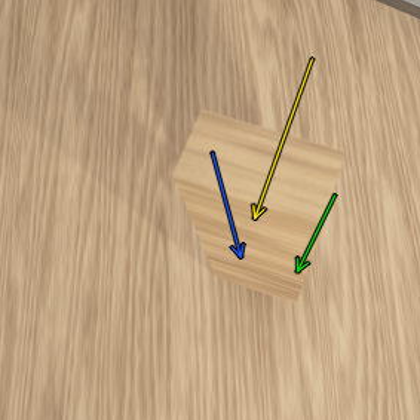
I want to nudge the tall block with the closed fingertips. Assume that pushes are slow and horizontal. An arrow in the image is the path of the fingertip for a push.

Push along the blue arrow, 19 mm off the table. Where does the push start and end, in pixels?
From (212, 152) to (240, 257)

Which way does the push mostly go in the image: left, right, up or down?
down

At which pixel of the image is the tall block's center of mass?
(261, 232)

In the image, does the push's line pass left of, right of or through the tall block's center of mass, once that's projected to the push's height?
Left of it

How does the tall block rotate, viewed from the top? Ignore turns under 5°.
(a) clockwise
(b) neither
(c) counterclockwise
c
